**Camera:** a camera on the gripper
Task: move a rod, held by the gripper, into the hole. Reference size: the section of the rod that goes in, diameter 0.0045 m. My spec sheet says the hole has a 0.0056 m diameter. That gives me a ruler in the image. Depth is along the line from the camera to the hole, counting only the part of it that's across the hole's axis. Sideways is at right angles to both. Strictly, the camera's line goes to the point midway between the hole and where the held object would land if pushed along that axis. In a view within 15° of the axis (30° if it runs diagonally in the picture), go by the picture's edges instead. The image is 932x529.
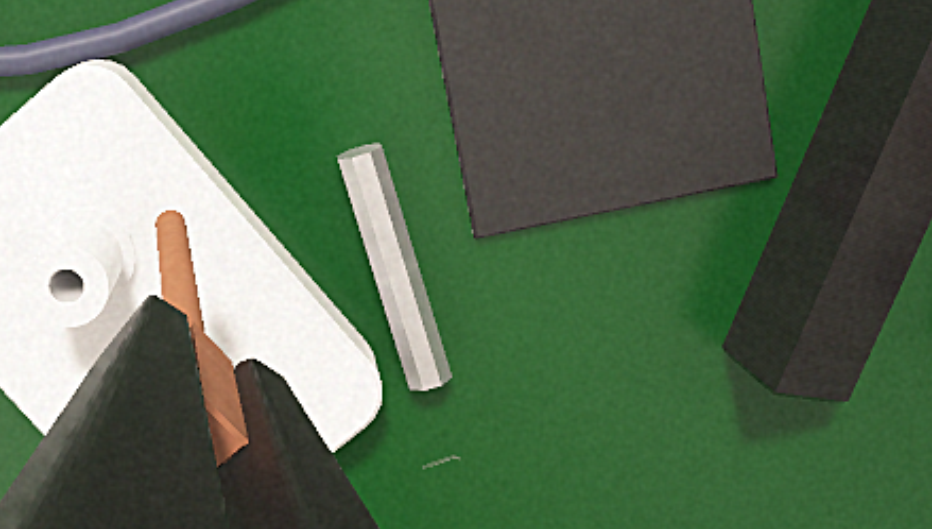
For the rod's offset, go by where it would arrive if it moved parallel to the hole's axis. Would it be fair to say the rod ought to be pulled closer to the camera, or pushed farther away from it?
pushed
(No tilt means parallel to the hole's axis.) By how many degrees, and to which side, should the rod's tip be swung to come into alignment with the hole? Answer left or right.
9 degrees, right
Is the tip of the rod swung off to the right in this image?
No.
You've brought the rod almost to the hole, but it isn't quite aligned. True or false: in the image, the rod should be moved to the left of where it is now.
True
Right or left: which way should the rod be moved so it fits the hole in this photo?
left
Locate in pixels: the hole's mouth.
(66, 286)
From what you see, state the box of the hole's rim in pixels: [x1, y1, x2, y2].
[48, 269, 83, 303]
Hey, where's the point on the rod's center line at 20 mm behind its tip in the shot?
(177, 272)
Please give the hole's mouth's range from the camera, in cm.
17.7 cm
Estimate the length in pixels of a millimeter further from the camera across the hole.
6.0
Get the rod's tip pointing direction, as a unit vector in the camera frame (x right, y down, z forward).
[-0.10, -0.26, 0.96]
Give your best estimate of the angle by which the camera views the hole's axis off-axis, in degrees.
20°
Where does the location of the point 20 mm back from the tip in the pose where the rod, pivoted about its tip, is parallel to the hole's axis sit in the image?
(156, 258)
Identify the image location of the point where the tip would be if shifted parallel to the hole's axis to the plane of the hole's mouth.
(175, 209)
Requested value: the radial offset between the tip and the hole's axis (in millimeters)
22 mm
